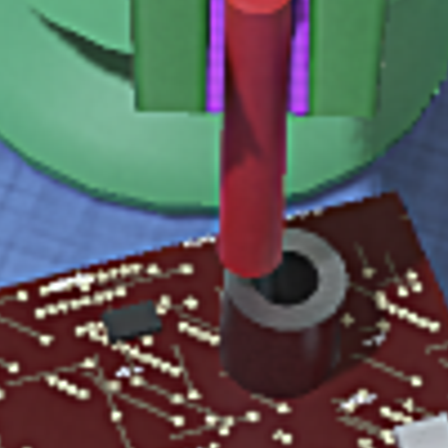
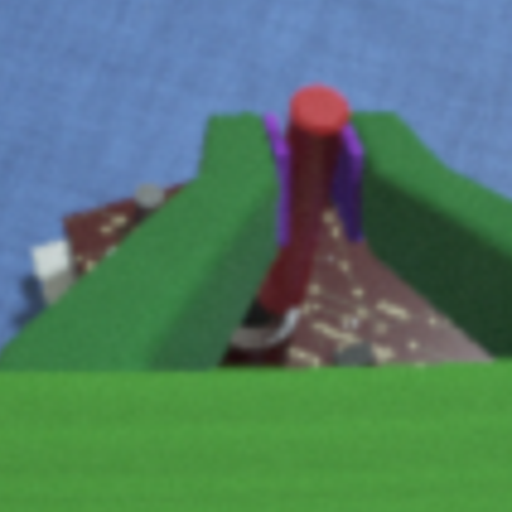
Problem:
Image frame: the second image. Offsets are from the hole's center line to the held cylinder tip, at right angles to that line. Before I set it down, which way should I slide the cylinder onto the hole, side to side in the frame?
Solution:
Left
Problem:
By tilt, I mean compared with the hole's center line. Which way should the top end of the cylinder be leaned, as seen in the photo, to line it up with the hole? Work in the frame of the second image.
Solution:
Left
